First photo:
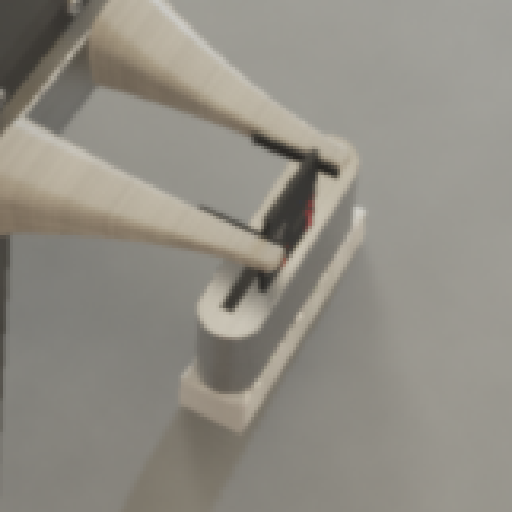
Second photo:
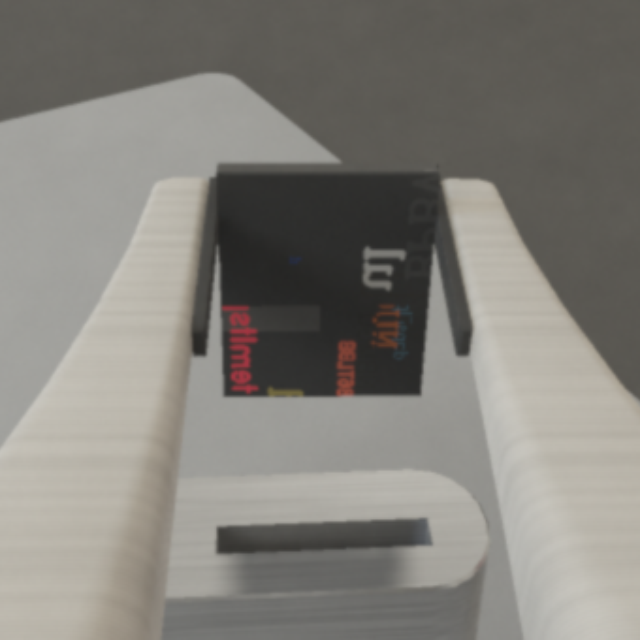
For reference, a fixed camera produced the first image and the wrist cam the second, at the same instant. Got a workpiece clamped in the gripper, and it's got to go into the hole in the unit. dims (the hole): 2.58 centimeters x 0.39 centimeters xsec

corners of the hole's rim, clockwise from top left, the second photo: [216, 526], [427, 517], [433, 545], [215, 554]
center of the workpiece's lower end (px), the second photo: [322, 391]
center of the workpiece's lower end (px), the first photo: [285, 257]
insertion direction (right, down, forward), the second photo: [-0.02, 0.90, 0.43]
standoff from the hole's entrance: 13.8 mm
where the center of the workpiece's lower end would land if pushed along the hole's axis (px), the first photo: [282, 288]
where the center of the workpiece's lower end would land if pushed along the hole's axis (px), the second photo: [320, 473]
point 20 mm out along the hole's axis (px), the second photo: [327, 411]
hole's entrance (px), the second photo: [324, 535]
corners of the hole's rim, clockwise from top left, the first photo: [267, 232], [281, 238], [232, 313], [218, 307]
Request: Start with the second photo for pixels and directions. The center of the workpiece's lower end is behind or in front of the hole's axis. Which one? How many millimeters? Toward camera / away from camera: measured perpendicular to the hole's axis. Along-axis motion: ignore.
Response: 9.2 mm behind
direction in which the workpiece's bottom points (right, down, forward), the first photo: [-0.04, 0.59, 0.81]
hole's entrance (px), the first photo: [250, 272]
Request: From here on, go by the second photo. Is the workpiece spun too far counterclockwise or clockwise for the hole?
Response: Clockwise
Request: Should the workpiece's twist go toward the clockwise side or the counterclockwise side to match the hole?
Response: counterclockwise
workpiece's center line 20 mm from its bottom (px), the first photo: [289, 212]
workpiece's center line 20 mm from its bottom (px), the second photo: [325, 258]
